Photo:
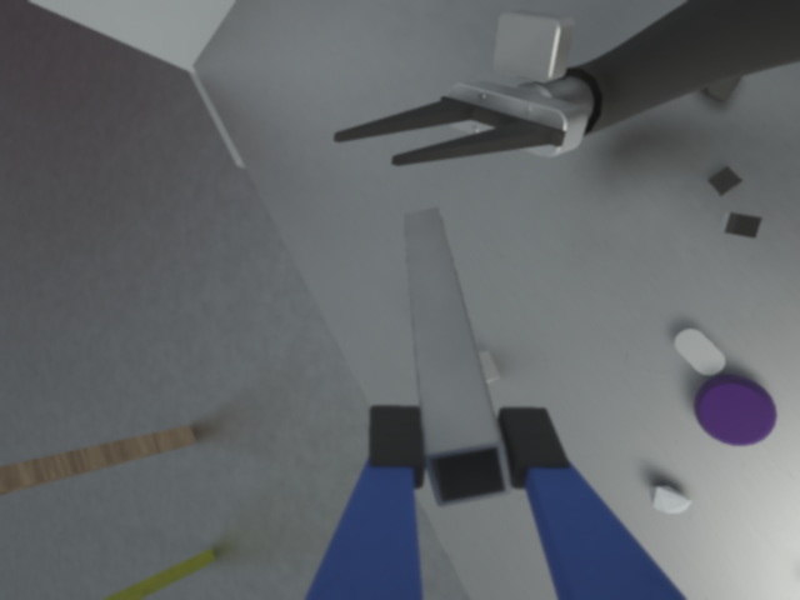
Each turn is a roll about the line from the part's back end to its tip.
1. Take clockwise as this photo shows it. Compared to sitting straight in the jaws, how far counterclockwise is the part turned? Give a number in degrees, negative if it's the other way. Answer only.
16.1

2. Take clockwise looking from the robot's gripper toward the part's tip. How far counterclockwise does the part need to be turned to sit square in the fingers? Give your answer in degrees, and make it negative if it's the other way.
-16.1
